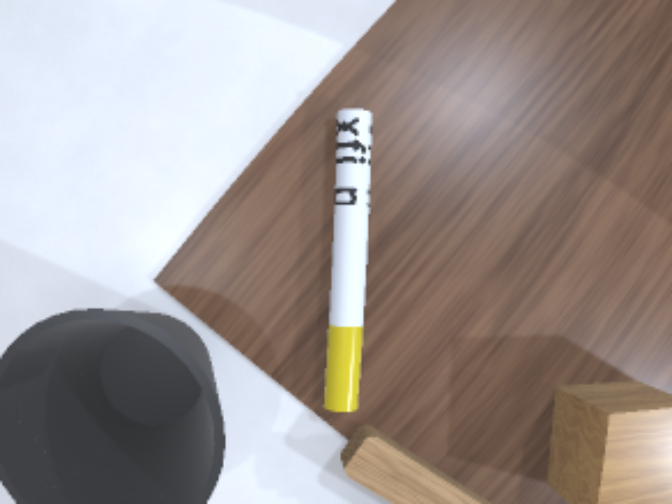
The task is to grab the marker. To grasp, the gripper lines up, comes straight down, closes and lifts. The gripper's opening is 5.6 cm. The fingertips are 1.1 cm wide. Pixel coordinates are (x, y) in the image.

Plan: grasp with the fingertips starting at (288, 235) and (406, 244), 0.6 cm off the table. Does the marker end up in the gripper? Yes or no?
Yes
